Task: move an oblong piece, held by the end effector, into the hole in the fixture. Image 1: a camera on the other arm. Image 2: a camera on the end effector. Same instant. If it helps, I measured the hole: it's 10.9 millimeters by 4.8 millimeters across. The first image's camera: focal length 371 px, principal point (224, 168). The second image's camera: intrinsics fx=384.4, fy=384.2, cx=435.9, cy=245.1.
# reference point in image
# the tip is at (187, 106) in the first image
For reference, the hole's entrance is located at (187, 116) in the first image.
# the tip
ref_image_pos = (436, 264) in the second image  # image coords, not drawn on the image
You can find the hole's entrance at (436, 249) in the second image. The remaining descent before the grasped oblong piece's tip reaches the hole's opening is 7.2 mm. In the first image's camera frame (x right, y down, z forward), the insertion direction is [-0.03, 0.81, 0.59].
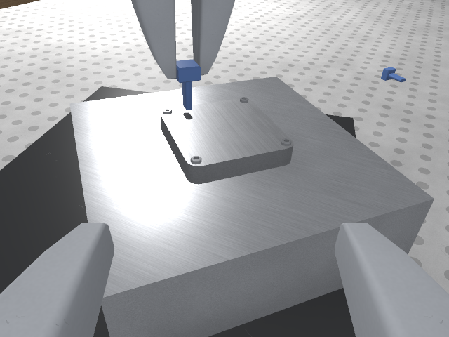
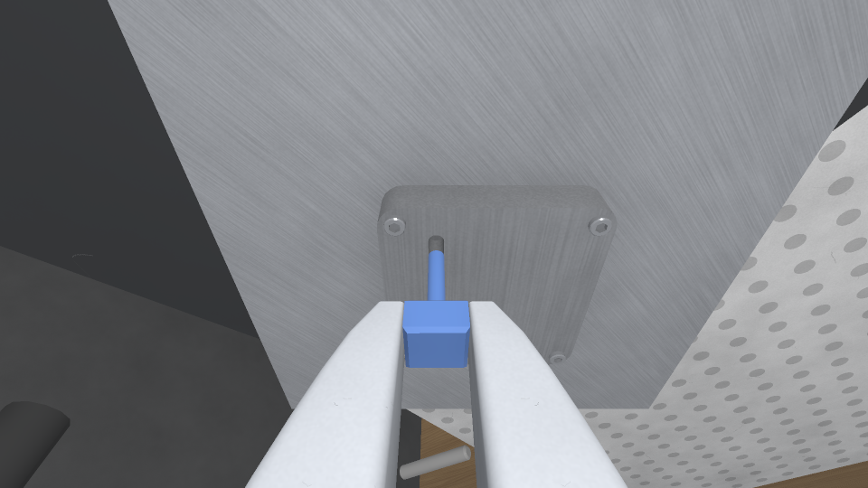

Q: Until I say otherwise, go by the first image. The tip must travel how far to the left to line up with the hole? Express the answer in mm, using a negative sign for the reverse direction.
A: 0.0

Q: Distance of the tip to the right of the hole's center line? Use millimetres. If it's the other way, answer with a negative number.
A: 0.0

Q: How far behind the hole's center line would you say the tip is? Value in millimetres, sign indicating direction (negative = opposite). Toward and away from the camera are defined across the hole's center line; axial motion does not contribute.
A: 0.1

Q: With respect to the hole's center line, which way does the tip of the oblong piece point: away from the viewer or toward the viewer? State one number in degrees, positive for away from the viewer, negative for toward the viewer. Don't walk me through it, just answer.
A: 0
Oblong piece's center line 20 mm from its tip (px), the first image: (186, 78)
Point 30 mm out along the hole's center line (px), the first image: (186, 74)
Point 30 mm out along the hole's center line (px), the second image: (436, 326)
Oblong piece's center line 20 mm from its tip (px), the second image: (436, 317)
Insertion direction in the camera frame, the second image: [0.00, -0.62, 0.78]
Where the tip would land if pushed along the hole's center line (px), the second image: (436, 249)
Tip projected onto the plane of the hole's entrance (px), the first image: (187, 115)
